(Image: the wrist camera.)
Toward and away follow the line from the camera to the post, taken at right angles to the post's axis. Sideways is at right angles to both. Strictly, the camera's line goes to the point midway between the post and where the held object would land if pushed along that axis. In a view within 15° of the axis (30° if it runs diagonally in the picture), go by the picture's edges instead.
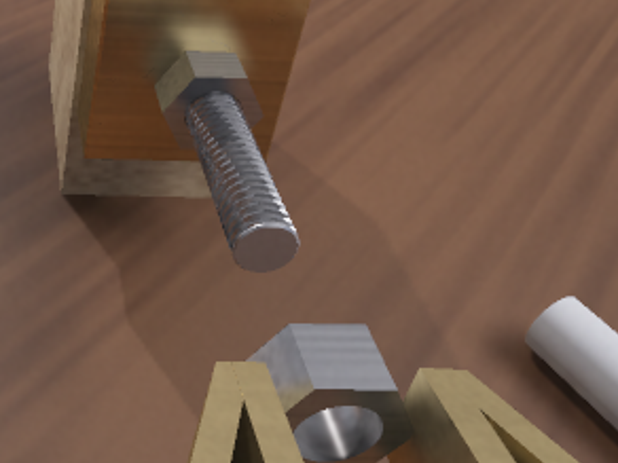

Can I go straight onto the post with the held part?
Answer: Yes. It's lined up and straight, so slide it straight on.
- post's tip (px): (266, 250)
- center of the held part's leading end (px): (310, 365)
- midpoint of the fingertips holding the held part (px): (326, 403)
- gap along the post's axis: 14 mm
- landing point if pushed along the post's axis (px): (265, 250)
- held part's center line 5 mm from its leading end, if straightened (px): (329, 415)
